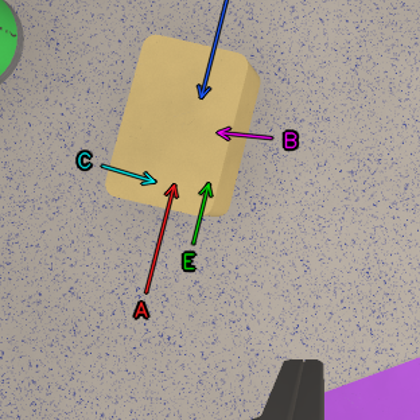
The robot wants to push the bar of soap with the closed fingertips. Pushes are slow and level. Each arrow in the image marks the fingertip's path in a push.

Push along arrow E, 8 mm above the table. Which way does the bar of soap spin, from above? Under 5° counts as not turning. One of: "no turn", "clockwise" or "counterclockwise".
counterclockwise

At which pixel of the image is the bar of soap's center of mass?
(187, 129)

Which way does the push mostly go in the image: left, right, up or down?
up
